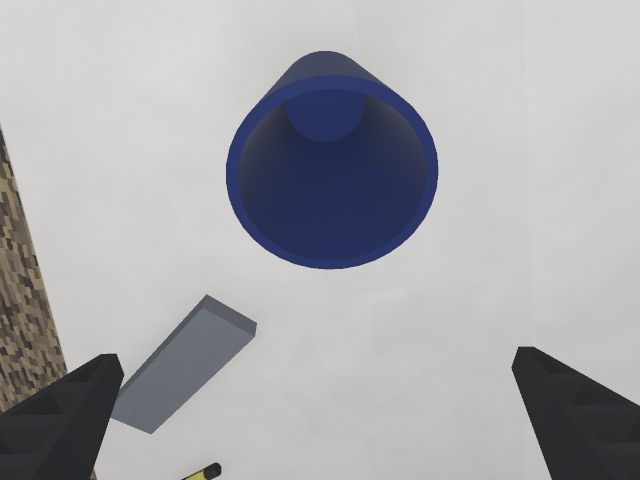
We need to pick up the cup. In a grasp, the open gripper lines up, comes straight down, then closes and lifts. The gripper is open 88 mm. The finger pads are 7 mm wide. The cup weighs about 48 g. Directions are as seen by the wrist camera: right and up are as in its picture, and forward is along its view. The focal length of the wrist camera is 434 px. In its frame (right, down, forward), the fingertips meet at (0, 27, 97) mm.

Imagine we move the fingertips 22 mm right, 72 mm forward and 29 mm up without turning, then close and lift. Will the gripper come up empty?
Yes.
